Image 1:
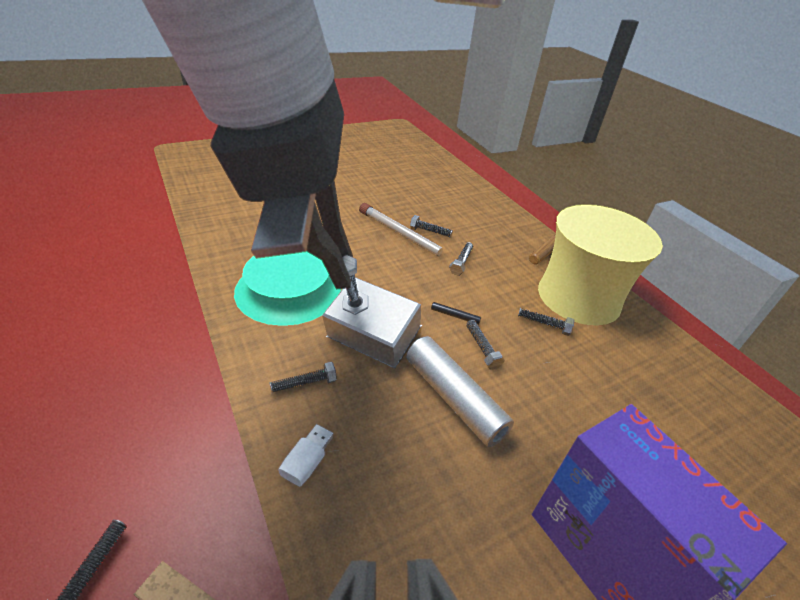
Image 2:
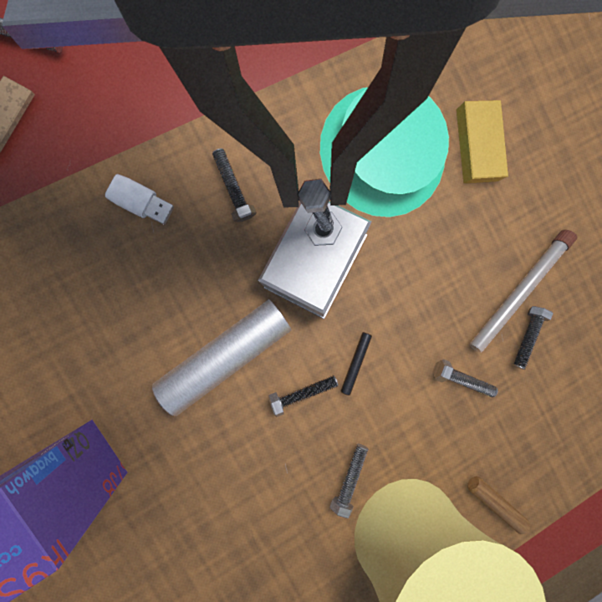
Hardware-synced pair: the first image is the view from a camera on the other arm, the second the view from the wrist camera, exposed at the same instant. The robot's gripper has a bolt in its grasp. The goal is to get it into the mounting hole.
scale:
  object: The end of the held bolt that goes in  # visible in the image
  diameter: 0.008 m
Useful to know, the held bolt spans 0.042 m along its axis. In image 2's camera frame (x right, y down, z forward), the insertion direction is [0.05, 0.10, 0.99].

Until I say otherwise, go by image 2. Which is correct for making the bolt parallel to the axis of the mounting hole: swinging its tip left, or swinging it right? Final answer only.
Left
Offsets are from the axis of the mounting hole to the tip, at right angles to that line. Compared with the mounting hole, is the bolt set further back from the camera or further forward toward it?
Further back
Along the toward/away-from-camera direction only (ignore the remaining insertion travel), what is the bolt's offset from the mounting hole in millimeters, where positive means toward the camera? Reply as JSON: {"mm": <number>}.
{"mm": -1.1}
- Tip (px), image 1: (353, 296)
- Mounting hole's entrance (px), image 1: (355, 301)
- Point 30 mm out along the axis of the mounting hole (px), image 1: (350, 273)
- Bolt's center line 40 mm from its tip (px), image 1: (346, 265)
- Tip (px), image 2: (326, 224)
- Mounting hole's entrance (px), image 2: (323, 228)
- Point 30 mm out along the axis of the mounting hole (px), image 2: (324, 207)
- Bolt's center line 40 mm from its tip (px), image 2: (313, 194)
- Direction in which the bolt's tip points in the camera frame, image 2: [0.20, 0.10, 0.97]
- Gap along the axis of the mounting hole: 3.2 mm
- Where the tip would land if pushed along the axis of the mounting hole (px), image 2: (326, 226)
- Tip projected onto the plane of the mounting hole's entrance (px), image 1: (354, 299)
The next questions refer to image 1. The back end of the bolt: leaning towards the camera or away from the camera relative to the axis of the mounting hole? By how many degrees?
Towards, 9 deg
